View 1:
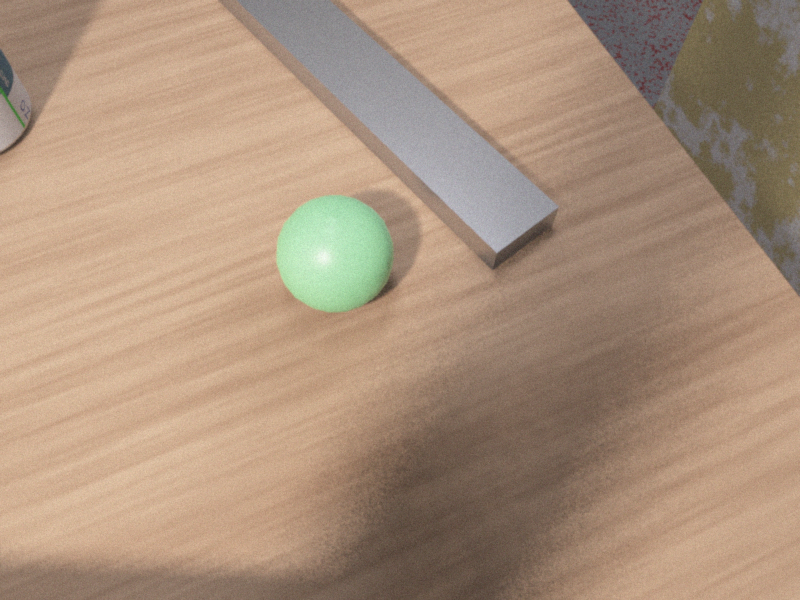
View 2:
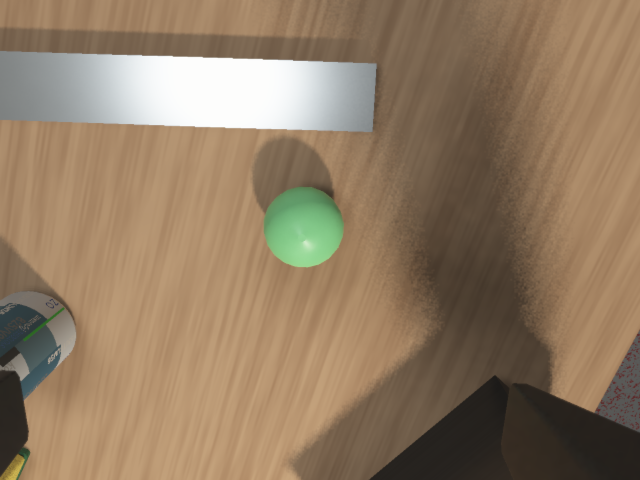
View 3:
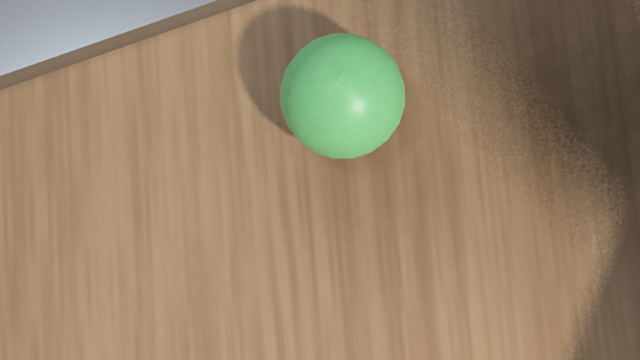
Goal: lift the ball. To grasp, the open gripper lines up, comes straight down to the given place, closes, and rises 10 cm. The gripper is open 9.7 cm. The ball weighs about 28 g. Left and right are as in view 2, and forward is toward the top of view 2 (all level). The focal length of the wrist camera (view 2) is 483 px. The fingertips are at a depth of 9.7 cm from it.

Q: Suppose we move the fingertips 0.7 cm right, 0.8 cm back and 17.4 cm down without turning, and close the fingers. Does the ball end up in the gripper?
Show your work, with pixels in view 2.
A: Open fingertips: (227, 226) and (402, 231)
Their height above the table: 2.7 cm
Way in: clear.
The fingers overlap it by 1.8 cm from their tips.
Width at the pads: 4.3 cm
Once gripped, the pads press on it about 10° from head-on.
Weight: about 28 g
Center of mass: (303, 226), 0.1 cm horizontally from the middle of where it's gripped
The pads can hold that.
Answer: Yes.

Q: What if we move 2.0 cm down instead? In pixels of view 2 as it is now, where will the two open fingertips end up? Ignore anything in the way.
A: (74, 353) and (474, 363)

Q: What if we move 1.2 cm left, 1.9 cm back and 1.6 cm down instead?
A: (29, 431) and (425, 441)
